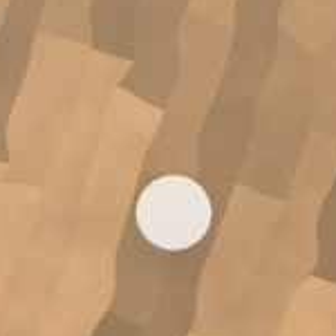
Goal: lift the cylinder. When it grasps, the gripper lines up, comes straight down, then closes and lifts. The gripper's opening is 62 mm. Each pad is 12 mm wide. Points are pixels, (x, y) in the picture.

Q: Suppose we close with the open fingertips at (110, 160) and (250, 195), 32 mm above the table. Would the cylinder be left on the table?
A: Yes
